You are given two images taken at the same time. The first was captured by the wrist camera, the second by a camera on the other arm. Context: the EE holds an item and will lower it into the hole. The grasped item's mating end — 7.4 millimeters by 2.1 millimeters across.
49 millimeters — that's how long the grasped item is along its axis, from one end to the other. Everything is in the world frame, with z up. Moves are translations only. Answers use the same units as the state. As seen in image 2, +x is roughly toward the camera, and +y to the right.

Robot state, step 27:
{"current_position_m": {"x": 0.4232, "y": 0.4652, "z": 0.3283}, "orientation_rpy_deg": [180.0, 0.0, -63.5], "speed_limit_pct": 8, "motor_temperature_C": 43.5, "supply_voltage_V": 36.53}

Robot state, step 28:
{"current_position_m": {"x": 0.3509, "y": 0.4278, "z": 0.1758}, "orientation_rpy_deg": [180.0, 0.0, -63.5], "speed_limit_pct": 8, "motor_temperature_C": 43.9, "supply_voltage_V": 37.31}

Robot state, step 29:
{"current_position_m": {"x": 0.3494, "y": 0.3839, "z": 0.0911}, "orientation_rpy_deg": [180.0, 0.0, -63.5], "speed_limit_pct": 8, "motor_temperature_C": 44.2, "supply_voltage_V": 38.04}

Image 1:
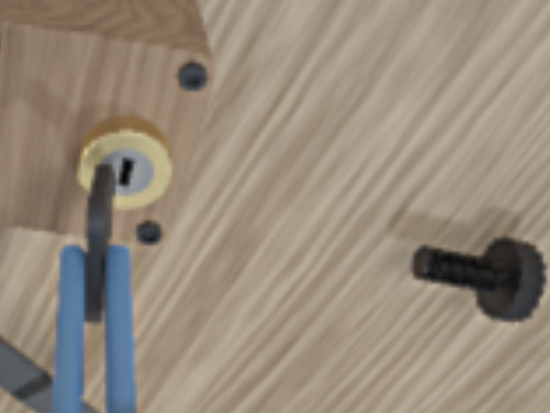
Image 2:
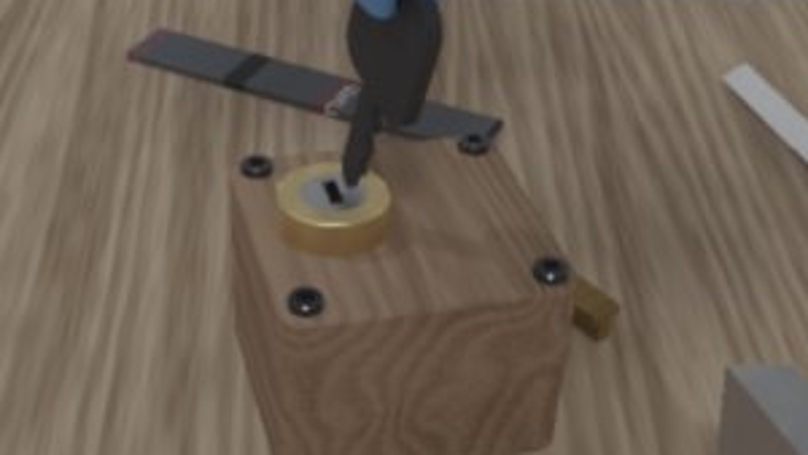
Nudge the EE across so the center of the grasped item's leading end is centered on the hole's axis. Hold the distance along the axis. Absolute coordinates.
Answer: {"x": 0.3504, "y": 0.3807, "z": 0.0911}
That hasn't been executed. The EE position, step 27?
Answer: {"x": 0.4232, "y": 0.4652, "z": 0.3283}
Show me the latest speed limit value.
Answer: 8%
